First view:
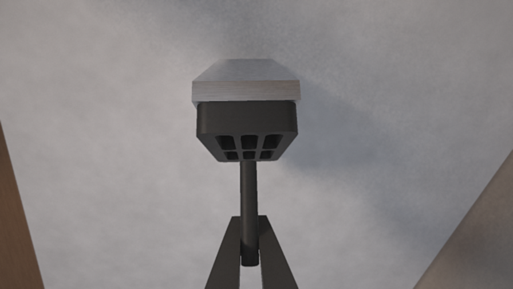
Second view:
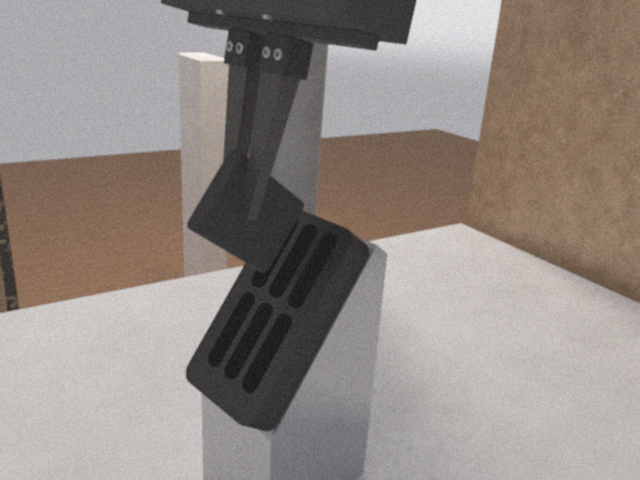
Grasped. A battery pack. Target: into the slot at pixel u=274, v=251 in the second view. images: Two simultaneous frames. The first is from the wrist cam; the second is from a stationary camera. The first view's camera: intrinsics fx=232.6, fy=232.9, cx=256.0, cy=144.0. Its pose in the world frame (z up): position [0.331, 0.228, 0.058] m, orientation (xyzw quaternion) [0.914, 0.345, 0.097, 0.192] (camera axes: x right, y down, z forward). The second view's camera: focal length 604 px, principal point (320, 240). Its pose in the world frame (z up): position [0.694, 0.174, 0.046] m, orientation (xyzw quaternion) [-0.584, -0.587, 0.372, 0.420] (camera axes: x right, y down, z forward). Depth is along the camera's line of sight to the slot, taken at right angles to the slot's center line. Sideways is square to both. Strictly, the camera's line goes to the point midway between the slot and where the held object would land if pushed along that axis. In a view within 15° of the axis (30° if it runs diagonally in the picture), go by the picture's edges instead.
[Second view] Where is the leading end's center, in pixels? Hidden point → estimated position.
(280, 235)
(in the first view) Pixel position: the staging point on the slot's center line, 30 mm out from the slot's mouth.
(226, 186)
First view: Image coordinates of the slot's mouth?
(226, 143)
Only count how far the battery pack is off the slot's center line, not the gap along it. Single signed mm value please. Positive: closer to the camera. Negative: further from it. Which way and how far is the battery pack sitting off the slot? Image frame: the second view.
14
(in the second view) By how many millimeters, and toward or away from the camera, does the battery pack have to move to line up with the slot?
14 mm away from the camera.
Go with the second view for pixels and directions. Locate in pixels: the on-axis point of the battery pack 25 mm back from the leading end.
(253, 216)
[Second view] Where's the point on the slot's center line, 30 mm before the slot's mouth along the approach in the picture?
(242, 231)
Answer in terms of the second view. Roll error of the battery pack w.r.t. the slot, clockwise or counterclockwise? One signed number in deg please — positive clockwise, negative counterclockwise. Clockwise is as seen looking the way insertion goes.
0.0
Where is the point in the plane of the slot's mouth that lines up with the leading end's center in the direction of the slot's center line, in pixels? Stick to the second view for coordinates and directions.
(298, 247)
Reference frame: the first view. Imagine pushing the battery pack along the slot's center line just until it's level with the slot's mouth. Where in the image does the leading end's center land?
(247, 140)
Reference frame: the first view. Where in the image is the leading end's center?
(248, 165)
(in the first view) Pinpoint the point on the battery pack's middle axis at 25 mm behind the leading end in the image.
(248, 204)
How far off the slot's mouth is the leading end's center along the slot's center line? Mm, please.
17 mm
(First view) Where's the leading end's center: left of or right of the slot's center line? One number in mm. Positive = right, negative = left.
+15
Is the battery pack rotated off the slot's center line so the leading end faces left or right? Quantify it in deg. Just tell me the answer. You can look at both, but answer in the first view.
0.2° right
